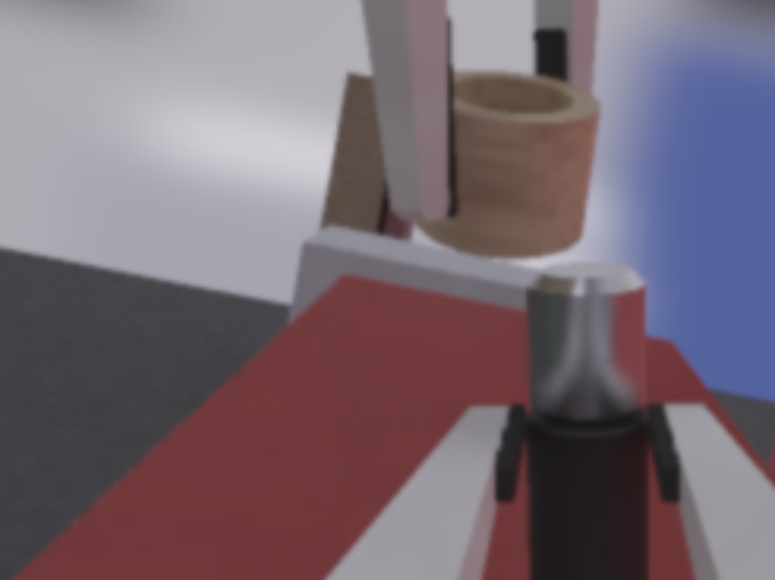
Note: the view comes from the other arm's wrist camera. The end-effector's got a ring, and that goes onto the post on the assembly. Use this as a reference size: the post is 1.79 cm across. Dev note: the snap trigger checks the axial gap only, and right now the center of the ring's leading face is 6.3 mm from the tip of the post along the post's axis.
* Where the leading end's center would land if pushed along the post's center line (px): [499, 264]
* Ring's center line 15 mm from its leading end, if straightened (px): [496, 124]
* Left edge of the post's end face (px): [539, 270]
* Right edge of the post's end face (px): [632, 268]
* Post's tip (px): [585, 269]
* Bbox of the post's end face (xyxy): [539, 261, 631, 278]

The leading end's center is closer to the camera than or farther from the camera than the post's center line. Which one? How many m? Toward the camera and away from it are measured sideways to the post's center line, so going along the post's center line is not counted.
Hard to tell from this view: probably between 0.0000 m and 0.0110 m farther. A closer look or another angle would help.

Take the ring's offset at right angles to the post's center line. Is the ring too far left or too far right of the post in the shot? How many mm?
Left, 13.1 mm

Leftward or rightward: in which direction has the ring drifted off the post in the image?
Leftward

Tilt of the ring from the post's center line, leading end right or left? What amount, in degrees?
7° left

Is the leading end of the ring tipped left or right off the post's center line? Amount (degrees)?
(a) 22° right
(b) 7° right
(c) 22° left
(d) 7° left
d

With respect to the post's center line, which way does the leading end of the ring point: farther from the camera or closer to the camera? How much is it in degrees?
16° farther

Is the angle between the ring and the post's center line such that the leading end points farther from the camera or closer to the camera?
Farther
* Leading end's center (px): [498, 223]
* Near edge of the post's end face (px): [588, 278]
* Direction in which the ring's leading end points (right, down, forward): [-0.12, 0.89, 0.45]
